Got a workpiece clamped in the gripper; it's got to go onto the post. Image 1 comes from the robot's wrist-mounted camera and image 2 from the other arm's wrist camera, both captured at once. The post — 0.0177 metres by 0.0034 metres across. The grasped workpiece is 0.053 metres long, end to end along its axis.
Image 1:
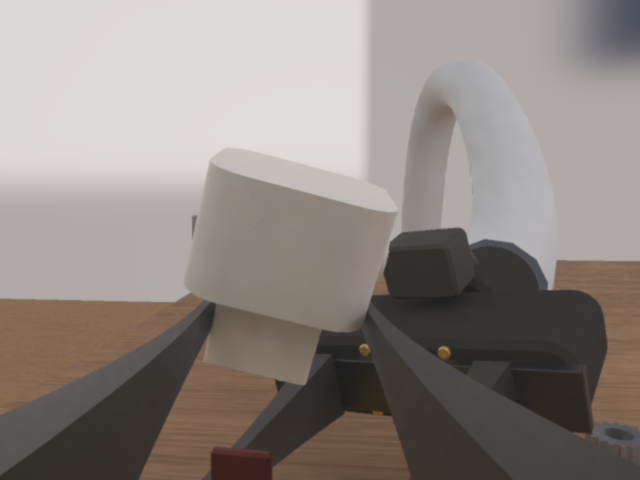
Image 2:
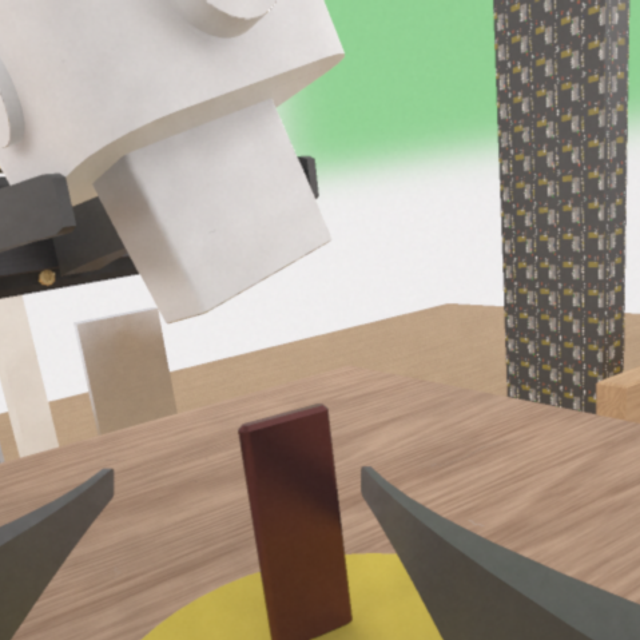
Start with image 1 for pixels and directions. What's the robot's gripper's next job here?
Swing the workpiece's top 14 degrees left and 11 degrees farther from the camera, pivoting on its lower end. Roll it 13 degrees clockwise, as seen from its top. Move the workpiece 4.6 mm left and 1.7 mm closer to the camera. Then push it straight on.
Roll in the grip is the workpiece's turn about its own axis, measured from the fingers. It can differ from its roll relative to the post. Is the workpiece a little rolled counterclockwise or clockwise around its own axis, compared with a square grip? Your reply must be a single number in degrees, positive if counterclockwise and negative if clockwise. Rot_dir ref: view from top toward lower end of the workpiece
-1
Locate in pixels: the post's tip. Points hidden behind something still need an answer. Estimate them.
(241, 450)
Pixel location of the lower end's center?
(256, 362)
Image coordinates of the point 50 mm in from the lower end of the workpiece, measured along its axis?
(302, 188)
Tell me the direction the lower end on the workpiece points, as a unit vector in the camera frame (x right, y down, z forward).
[-0.26, 0.93, 0.26]
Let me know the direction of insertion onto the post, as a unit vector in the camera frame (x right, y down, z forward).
[0.00, 0.99, 0.10]
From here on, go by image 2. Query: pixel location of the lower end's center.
(251, 281)
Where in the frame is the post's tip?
(283, 414)
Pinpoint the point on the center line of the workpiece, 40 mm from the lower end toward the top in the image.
(128, 26)
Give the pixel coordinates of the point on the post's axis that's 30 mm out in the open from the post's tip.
(259, 240)
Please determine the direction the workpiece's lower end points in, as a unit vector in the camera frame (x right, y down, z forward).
[0.43, 0.86, 0.27]
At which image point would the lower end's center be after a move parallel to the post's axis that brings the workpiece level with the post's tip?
(271, 423)
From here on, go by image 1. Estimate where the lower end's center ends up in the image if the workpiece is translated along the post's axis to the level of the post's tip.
(257, 446)
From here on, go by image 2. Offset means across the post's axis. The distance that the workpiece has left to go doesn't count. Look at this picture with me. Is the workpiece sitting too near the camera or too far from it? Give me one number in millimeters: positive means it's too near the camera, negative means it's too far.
+4.3 mm
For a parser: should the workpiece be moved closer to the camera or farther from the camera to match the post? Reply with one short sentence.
It should be moved farther from the camera.
